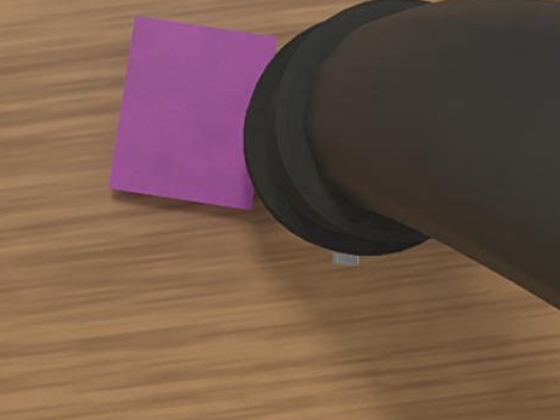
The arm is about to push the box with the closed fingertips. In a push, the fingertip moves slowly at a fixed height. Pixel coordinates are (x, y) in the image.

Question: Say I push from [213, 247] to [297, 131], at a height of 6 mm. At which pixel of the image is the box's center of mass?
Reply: [193, 114]

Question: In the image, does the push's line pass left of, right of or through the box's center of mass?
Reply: Right of it

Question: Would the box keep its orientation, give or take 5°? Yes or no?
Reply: No
